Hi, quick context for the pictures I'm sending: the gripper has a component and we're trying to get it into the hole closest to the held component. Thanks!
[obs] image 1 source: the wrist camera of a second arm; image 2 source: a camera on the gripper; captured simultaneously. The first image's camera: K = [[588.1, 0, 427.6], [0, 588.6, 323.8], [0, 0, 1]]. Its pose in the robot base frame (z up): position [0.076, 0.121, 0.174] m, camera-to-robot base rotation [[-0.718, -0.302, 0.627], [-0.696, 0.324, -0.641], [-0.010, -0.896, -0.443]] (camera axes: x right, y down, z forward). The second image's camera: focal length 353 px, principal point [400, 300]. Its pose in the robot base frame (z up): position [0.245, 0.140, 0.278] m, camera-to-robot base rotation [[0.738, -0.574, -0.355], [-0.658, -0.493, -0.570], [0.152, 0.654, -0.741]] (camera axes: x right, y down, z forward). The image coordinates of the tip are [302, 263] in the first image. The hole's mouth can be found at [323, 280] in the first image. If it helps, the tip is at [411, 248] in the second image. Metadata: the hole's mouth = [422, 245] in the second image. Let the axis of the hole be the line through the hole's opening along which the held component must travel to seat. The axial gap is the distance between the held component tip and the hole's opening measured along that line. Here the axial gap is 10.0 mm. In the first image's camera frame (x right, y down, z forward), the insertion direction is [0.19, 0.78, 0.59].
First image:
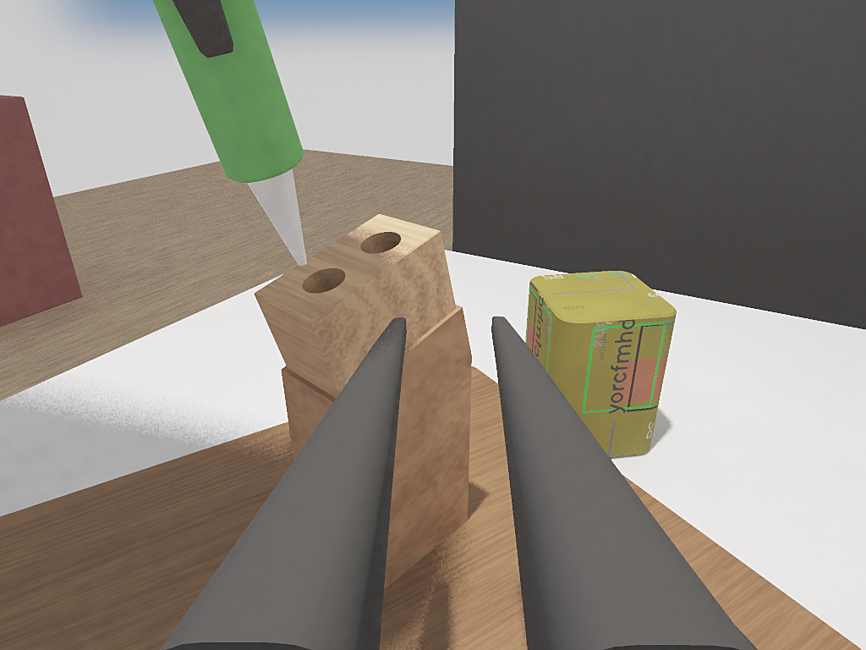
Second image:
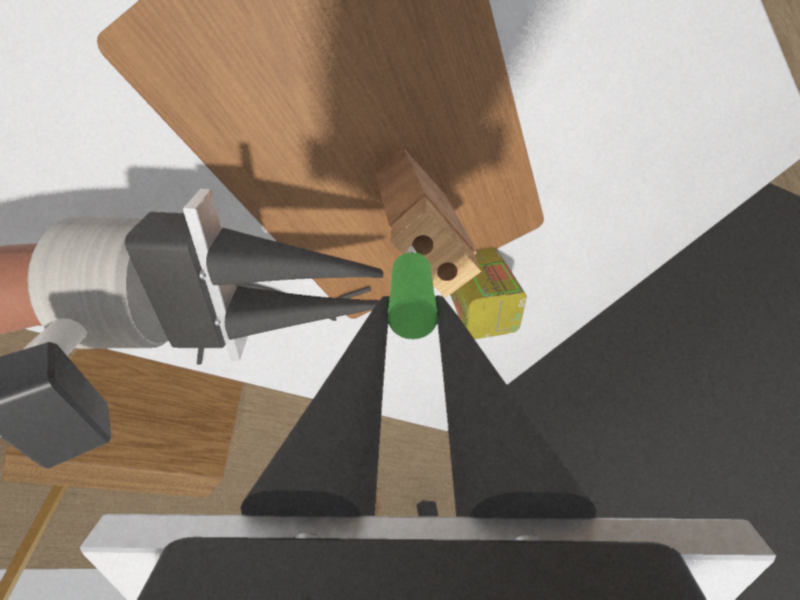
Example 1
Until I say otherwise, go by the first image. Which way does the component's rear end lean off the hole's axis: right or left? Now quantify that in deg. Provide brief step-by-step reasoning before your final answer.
Tip at [302, 263]
30 mm back along its center line: [260, 151]
If it were straight, that would be at [260, 151]
The difference has a component of 0.1 px right
At about 4.49 px/mm, that's 0.1 / 4.49 = 0.0 mm
Its rear end leans asin(0.0 / 30) = 0° that way
Answer: 0°

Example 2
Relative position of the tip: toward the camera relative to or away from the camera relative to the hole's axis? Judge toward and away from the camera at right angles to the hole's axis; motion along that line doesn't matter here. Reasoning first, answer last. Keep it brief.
The first image: tip at [302, 263], hole at [323, 280]
The second image: tip at [411, 248], hole at [422, 245]
Let g be the gap along the axis, d the offset away from the first image's camera, and s the offset to the right in the first image
s ≈ -3.7 mm
In the first image it looks 5.8 mm out along the axis: 0.87 g + 0.49 d + 0.01 s = 5.8
In the second image it looks -6.2 mm across the axis (right is positive): 0.99 d + 0.14 s = -6.2
Solving: g = 9.9 mm, d = -5.7 mm
Answer: toward

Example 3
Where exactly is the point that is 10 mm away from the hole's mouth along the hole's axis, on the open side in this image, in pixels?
[312, 249]

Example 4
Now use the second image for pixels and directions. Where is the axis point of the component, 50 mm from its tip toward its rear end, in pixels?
[412, 294]

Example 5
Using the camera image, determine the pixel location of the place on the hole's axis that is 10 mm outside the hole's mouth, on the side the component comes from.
[423, 252]

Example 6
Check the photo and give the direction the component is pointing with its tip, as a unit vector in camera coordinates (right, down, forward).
[0.02, -0.50, 0.86]

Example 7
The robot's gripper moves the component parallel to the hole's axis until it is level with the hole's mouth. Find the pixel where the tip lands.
[411, 241]

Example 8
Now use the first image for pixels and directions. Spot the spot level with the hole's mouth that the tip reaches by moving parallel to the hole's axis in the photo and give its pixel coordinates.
[314, 295]
